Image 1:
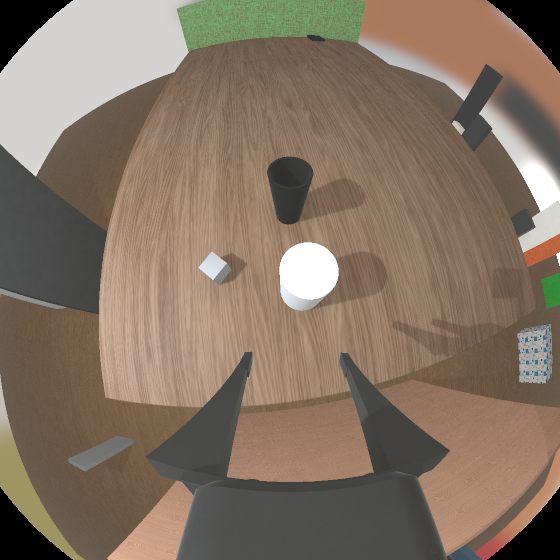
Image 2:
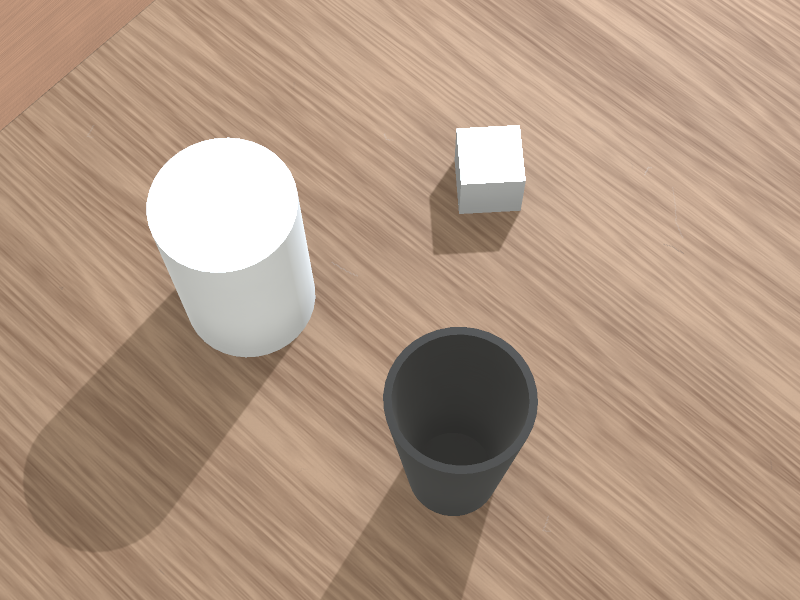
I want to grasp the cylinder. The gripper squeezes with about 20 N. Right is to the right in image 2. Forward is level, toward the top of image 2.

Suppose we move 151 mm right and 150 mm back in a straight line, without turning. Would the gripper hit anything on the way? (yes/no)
no
